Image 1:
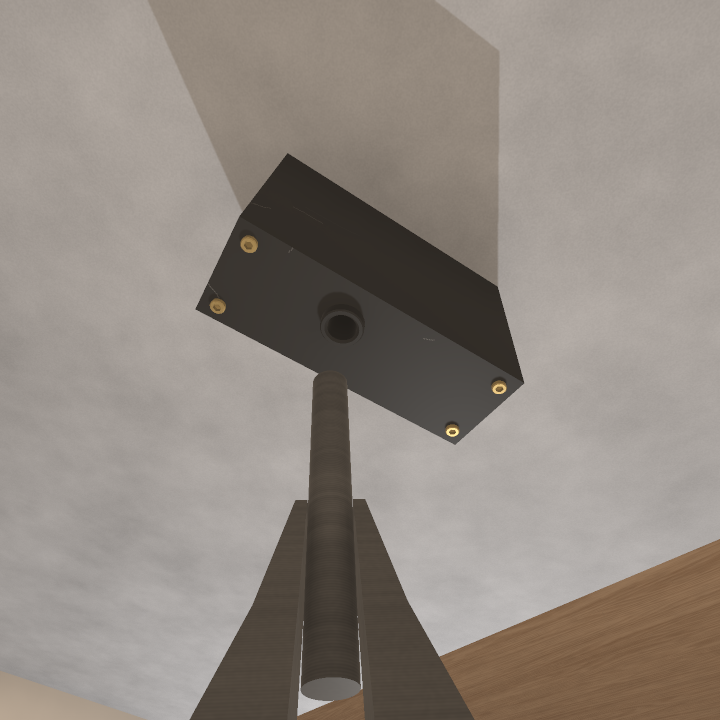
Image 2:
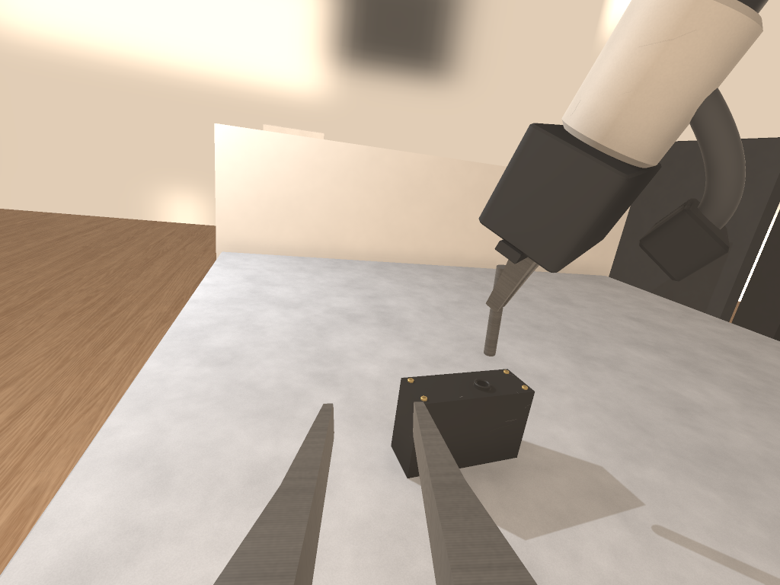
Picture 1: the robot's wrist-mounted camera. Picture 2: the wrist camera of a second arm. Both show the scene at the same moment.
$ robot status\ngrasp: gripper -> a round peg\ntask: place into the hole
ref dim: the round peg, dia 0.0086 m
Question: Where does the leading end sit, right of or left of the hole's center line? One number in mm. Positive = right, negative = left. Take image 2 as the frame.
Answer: 0.0
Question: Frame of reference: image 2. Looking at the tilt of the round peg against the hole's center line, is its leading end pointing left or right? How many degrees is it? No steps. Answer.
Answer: 3° right
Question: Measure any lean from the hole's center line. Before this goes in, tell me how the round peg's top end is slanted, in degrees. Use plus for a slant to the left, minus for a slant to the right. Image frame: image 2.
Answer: +3°
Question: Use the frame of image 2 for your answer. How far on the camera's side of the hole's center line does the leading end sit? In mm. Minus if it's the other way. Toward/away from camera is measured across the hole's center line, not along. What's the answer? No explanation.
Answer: 0.0
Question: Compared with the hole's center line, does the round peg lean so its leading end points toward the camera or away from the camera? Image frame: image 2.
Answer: Away
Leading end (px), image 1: x=330, y=383
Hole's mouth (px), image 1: x=341, y=329
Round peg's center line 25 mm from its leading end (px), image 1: x=330, y=460
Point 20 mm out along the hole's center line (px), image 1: x=332, y=371
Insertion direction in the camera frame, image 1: [0.09, -0.60, 0.80]
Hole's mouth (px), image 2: x=482, y=382
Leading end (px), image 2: x=489, y=353
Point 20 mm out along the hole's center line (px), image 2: x=488, y=359
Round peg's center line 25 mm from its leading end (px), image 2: x=494, y=323
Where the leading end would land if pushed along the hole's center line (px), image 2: x=482, y=382
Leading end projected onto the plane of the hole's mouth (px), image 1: x=341, y=329
